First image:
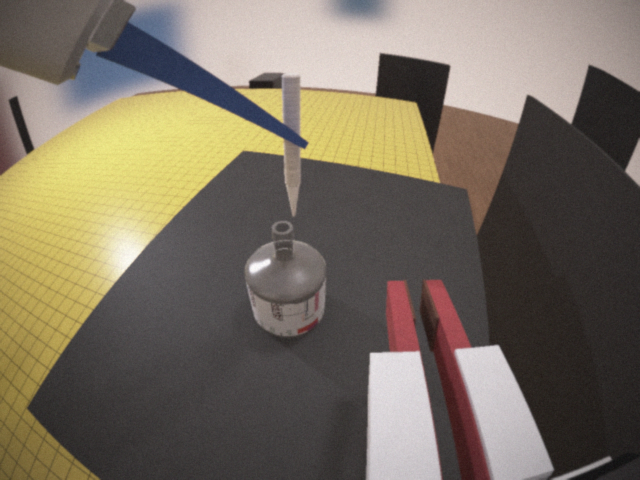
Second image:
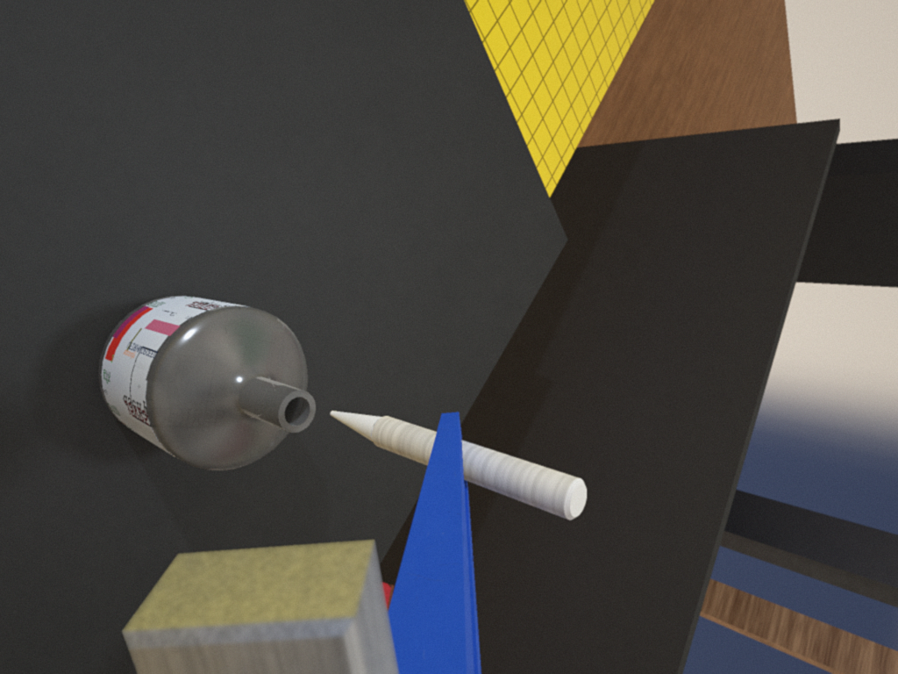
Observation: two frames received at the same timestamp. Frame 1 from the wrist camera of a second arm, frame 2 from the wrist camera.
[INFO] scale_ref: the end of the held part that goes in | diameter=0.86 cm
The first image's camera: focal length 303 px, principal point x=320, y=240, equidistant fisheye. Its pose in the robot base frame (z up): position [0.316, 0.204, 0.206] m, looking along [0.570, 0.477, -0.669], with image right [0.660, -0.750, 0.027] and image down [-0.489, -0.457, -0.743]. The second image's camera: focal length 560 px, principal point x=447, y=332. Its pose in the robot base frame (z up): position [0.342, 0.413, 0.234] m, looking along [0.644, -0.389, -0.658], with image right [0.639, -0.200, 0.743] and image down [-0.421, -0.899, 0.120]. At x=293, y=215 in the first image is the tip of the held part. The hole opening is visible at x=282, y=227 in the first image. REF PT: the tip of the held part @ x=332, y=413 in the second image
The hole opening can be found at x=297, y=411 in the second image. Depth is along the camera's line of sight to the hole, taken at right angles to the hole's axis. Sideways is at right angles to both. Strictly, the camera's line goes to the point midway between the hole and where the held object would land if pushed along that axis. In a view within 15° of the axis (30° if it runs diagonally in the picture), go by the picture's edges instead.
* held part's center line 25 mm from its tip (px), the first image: x=292, y=184
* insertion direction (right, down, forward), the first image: [-0.03, 0.74, 0.67]
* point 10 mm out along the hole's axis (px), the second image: x=314, y=417
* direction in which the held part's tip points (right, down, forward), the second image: [-0.74, -0.12, 0.66]
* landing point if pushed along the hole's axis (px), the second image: x=318, y=408
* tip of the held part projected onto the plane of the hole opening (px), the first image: x=294, y=224
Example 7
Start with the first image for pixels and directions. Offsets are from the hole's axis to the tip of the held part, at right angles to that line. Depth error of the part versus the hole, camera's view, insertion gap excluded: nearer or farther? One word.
farther
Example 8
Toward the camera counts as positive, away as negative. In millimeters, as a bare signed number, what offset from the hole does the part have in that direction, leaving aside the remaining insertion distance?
-2.6
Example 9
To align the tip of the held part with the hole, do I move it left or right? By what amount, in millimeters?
8.3 mm left
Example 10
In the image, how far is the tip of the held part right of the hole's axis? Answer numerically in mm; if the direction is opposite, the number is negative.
+8.3
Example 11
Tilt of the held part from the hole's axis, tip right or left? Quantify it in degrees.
0 degrees
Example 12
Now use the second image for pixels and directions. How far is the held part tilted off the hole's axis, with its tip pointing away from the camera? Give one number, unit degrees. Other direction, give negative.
0
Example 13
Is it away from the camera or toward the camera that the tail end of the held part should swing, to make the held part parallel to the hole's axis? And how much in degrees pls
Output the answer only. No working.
0 degrees
